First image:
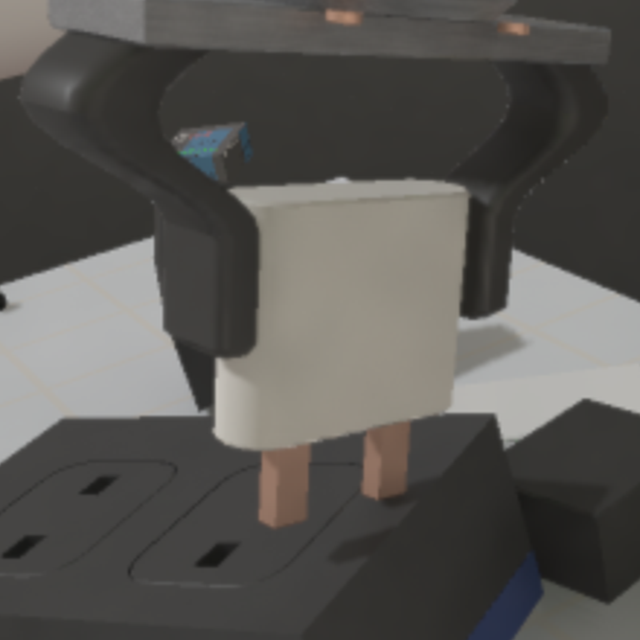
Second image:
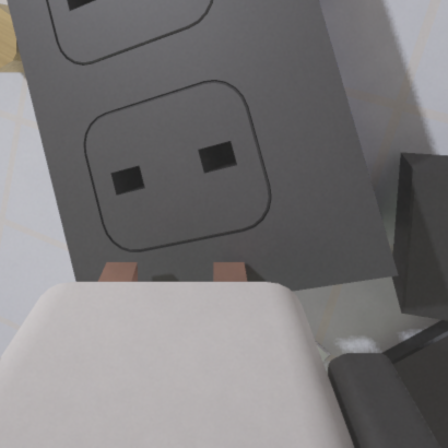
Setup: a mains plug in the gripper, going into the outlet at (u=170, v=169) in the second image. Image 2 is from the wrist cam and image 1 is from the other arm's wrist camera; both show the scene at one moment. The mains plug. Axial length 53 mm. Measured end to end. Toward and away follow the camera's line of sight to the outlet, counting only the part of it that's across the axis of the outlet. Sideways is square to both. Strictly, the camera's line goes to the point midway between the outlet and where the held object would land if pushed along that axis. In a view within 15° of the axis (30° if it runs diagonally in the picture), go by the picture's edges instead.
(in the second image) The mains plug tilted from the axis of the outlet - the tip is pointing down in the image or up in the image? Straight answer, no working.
up
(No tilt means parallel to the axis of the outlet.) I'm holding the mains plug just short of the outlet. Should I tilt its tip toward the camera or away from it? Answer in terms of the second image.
Toward the camera.
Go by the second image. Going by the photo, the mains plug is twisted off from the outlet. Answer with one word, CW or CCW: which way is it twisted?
CW
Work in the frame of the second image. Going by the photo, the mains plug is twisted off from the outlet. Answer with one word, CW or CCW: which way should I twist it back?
CCW
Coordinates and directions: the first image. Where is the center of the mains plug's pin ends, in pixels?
(334, 508)
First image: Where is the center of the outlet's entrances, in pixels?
(253, 520)
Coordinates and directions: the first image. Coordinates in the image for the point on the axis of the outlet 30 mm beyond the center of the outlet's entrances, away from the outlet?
(197, 367)
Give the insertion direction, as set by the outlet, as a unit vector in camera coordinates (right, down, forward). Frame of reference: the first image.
[0.20, 0.87, 0.44]
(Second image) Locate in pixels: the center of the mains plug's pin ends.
(175, 270)
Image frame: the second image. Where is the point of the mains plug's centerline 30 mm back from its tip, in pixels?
(161, 379)
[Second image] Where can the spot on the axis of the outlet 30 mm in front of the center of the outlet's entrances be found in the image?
(95, 194)
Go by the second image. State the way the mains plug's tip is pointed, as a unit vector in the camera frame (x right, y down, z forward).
[0.00, -0.18, 0.98]
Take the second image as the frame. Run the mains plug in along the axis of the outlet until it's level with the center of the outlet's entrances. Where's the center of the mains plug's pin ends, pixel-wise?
(183, 262)
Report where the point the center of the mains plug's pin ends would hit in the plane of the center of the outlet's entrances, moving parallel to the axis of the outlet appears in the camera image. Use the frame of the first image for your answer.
(342, 531)
